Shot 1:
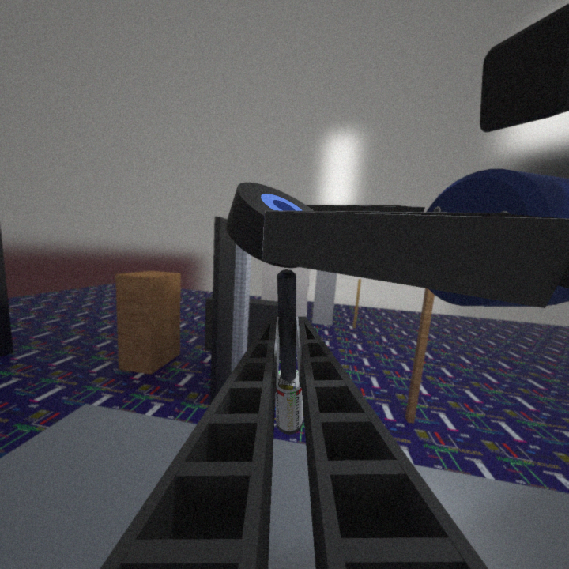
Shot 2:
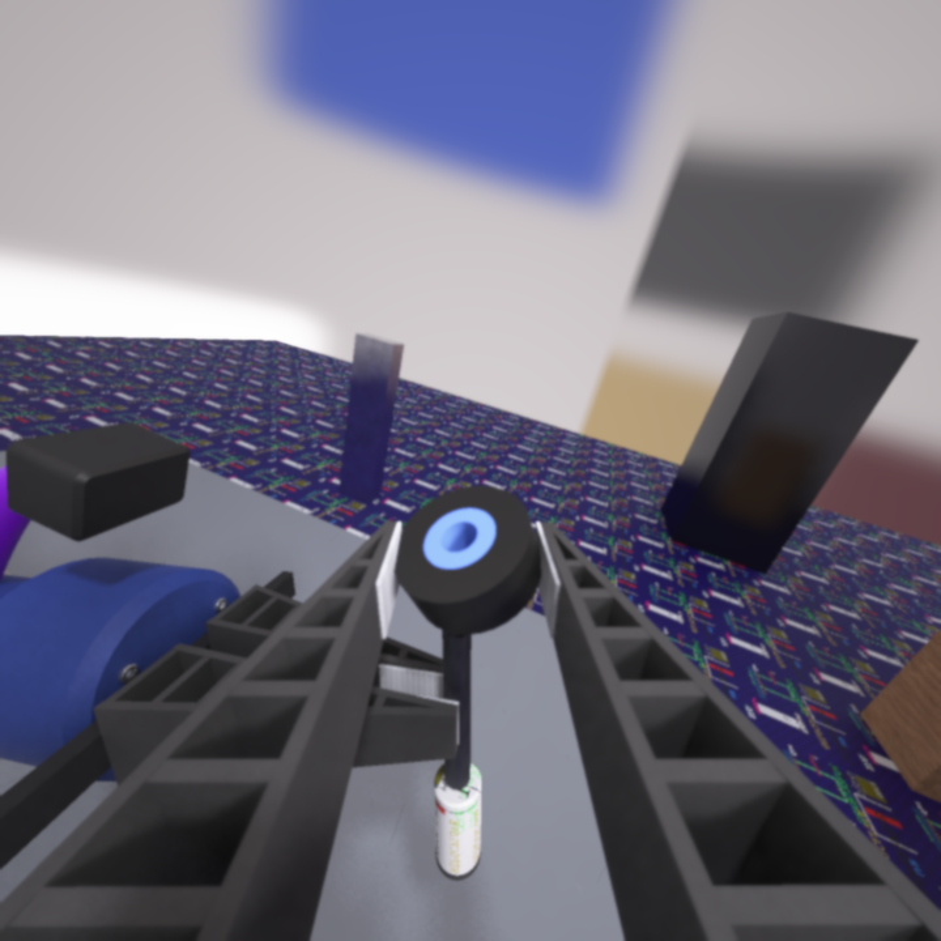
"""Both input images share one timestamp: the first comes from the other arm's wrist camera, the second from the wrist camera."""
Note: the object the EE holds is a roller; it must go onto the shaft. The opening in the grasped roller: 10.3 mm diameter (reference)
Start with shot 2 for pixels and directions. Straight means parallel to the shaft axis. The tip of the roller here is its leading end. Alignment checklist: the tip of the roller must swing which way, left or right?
left
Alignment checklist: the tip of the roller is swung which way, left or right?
right
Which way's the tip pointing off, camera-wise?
Away from the camera.
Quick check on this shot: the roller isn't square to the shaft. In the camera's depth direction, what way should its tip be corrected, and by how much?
Toward the camera, 24°
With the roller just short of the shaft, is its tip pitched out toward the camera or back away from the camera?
Back away from the camera
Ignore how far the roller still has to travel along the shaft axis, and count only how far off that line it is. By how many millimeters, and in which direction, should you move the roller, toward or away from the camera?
6 mm toward the camera
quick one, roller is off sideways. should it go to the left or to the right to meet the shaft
to the left
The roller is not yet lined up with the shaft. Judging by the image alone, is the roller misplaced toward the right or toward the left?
Toward the right
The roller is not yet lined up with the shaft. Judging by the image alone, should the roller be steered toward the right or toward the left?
Toward the left
